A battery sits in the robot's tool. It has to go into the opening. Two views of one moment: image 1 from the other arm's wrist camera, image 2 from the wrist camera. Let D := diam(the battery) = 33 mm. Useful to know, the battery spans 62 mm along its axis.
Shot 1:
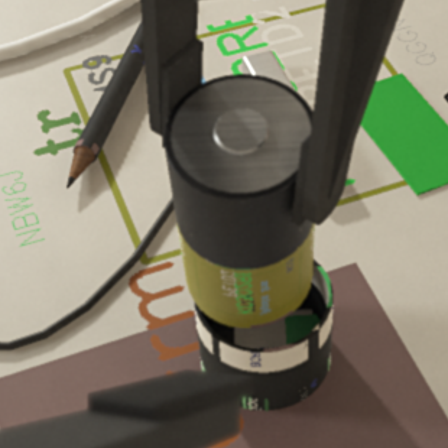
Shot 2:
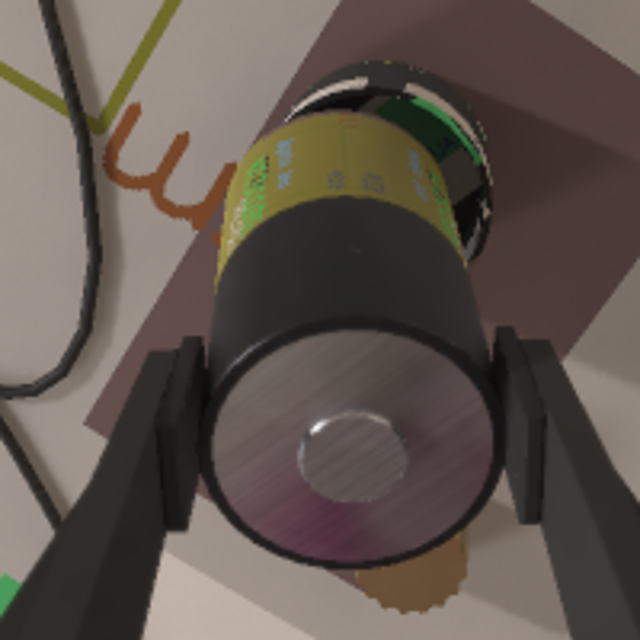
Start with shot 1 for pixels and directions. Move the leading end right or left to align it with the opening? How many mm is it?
right, 4 mm
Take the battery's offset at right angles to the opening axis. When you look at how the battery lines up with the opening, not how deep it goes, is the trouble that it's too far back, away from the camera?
Yes
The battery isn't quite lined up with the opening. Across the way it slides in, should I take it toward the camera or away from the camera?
toward
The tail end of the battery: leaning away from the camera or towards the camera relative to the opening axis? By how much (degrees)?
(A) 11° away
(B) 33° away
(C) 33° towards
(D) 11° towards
D
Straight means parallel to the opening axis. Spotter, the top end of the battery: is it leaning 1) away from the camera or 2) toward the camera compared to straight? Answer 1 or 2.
2
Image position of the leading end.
(249, 270)
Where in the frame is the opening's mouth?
(263, 295)
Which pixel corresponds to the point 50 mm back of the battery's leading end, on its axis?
(243, 162)
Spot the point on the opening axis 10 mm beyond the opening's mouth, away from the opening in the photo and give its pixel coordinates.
(262, 270)
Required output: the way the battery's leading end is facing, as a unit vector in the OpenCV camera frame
[-0.01, 0.54, 0.84]
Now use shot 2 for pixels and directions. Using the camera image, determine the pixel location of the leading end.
(337, 214)
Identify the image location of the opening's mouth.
(371, 205)
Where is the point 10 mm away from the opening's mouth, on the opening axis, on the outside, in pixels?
(367, 223)
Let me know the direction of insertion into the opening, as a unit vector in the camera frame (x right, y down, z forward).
[0.15, -0.34, 0.93]
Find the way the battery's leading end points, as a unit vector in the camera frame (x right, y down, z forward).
[0.03, -0.48, 0.87]
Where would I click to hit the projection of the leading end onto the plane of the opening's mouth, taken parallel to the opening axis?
(341, 203)
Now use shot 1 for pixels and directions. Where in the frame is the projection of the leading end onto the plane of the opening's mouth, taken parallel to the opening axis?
(250, 286)
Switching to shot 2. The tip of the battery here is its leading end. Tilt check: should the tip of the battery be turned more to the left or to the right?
right
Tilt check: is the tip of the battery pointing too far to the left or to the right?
left
